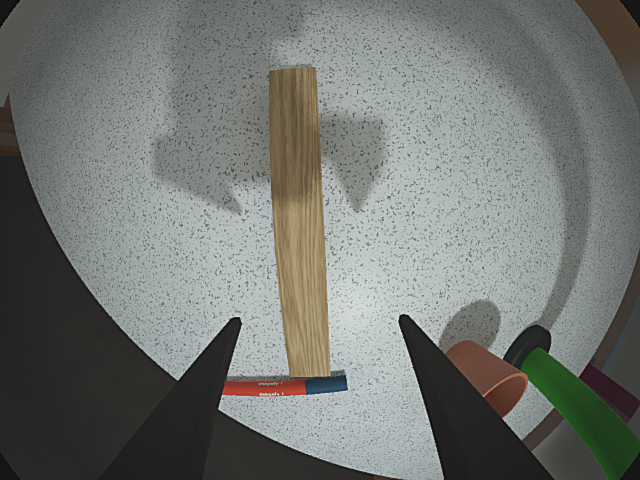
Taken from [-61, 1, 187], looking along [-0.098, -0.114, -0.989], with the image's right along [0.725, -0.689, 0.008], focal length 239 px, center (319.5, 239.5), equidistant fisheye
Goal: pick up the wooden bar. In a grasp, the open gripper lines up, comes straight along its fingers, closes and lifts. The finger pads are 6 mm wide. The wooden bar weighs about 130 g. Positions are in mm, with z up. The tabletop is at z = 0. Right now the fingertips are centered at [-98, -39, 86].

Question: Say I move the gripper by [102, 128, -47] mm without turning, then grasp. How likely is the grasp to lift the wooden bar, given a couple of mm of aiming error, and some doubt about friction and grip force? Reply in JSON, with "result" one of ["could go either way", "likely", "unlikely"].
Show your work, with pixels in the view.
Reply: Open fingertips: [245, 58] and [354, 53]
Their height above the table: 39 mm
Way in: clear.
Between the pads: nothing. They close 53 mm to the side of it.
Answer: {"result": "unlikely"}

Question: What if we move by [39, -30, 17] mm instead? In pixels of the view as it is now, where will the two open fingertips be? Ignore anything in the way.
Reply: [346, 331] and [498, 312]

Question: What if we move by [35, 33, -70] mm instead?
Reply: [269, 214] and [375, 212]

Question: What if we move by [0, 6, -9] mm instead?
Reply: [238, 305] and [387, 304]

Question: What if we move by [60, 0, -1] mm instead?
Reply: [330, 236] and [479, 234]

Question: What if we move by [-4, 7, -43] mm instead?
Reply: [248, 287] and [367, 286]

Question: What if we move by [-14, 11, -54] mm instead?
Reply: [240, 285] and [349, 285]

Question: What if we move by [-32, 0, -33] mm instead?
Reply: [226, 324] and [343, 326]
